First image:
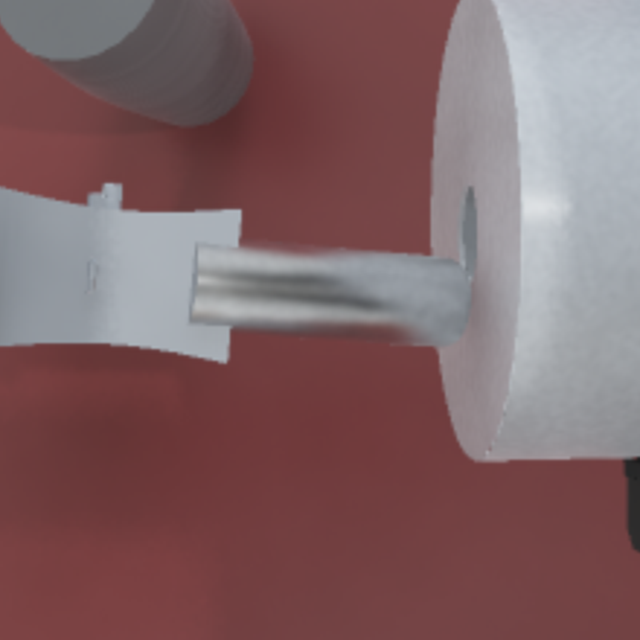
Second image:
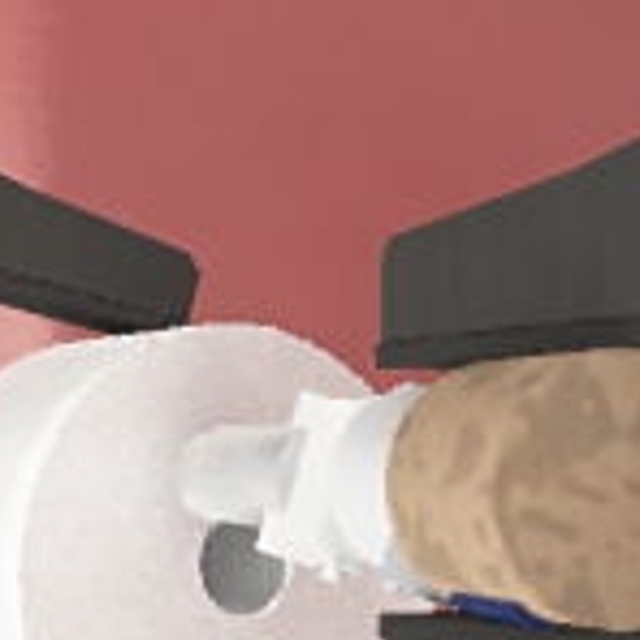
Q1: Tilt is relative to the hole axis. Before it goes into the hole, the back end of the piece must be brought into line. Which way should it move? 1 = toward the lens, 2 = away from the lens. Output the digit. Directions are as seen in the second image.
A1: 2
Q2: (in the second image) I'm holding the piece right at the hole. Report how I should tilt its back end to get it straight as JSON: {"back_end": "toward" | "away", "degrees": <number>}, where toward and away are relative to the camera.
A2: {"back_end": "away", "degrees": 15}
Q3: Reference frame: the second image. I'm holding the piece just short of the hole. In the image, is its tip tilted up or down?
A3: Up
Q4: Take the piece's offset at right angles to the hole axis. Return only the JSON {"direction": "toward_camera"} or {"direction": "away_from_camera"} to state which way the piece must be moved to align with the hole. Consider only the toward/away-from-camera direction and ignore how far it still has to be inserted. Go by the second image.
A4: {"direction": "away_from_camera"}
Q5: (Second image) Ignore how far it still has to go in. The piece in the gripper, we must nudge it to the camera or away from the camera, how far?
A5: Away from the camera, 4 mm.
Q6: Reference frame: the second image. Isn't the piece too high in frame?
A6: Yes
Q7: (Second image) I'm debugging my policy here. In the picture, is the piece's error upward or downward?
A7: Upward
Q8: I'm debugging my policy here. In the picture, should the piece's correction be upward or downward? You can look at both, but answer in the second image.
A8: Downward
